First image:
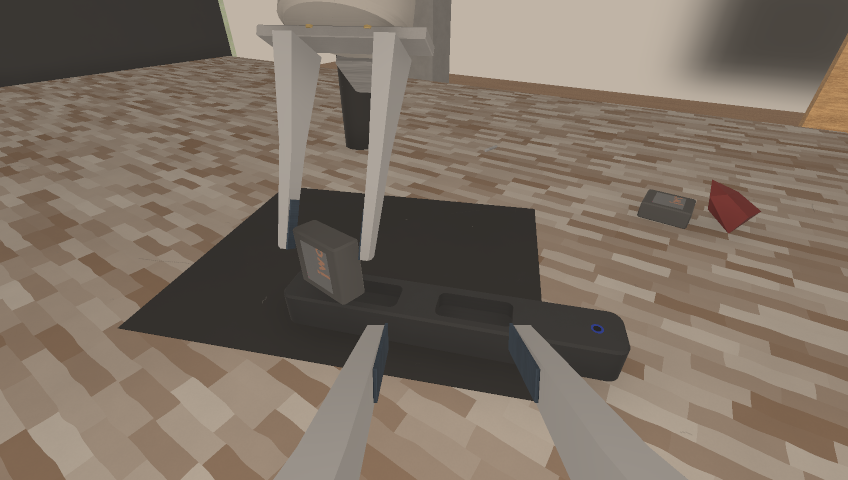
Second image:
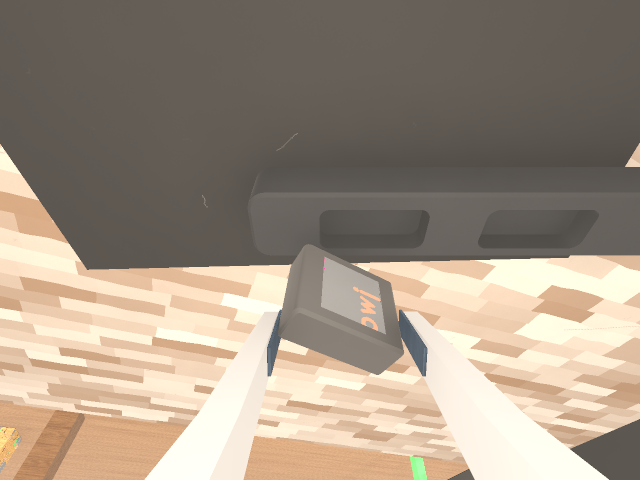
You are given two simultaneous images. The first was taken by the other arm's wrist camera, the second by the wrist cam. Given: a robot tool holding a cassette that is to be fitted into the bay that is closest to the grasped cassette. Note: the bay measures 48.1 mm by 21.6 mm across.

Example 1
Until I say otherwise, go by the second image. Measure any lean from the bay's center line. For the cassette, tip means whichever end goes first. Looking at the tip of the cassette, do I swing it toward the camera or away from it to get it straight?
Toward
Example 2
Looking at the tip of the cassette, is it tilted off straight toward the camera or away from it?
Away
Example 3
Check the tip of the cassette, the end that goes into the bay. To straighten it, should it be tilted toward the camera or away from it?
Toward the camera
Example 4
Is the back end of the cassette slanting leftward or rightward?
It slants leftward.
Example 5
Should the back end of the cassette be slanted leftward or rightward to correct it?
It should be slanted rightward.
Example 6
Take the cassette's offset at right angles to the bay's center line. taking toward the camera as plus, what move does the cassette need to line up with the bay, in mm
+11.9 mm
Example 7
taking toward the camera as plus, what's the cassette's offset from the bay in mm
-11.9 mm
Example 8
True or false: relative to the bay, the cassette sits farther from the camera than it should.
True
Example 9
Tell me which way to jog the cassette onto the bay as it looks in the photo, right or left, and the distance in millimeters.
Right, 16.6 millimeters
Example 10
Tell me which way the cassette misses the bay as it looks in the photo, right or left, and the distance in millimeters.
Left, 16.6 millimeters
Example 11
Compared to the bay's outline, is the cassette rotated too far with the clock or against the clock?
with
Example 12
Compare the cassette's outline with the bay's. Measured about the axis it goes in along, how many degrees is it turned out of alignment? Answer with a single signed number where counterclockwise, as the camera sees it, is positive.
-29 degrees
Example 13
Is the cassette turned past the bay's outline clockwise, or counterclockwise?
clockwise
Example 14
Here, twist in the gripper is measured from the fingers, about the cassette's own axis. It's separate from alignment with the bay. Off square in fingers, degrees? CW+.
+29°
